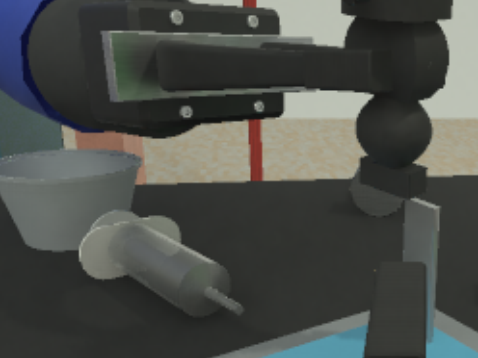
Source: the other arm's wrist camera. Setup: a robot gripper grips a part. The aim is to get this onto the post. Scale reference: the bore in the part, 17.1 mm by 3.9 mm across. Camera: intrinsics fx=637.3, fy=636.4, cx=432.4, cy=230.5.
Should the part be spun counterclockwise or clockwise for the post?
Clockwise
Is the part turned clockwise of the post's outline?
No.
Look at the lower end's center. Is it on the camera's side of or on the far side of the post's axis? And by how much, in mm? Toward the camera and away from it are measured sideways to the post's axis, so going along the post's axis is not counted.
Unclear from this view: probably between 0.0 mm and 10.0 mm to the far side. A closer look or another angle would help.
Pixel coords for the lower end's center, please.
(392, 188)
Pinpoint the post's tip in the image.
(422, 202)
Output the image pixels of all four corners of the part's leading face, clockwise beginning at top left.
(358, 183), (377, 176), (427, 193), (408, 200)
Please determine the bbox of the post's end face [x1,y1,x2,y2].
[405, 196, 440, 208]
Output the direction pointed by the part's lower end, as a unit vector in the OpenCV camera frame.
[-0.05, 0.91, 0.41]
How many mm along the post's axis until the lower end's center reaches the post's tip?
3.7 mm
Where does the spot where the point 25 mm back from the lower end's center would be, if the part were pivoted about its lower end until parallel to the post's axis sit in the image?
(394, 114)
